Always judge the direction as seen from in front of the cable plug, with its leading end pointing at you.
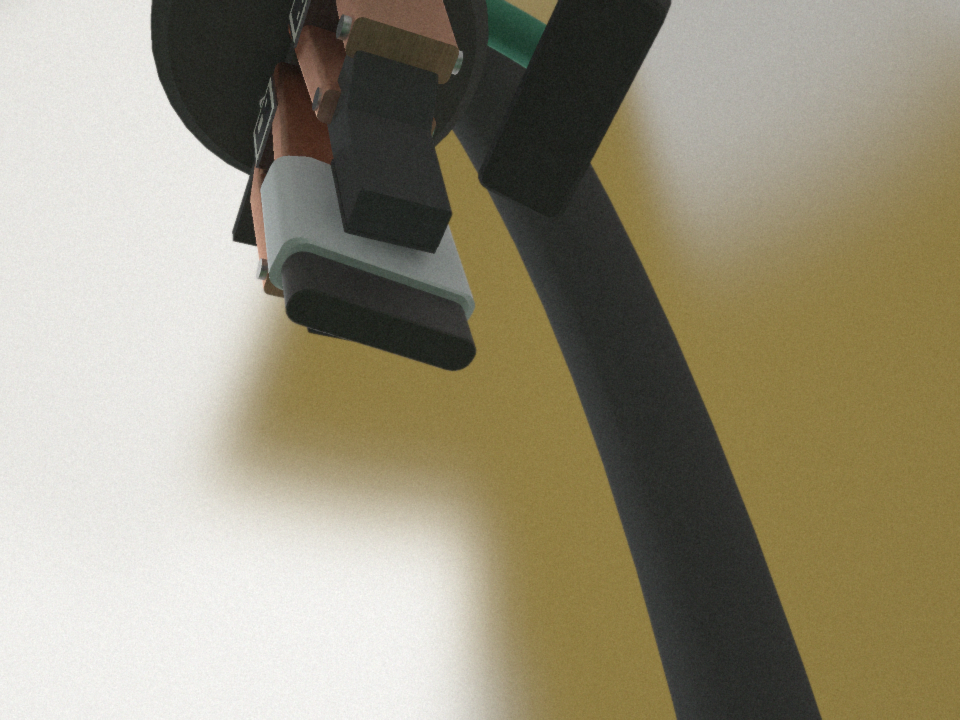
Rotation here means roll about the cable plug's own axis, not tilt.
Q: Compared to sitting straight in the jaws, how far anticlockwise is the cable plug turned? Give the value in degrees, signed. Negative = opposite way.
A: -7

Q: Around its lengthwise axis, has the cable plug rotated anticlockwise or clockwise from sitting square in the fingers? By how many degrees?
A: Clockwise, 7 deg
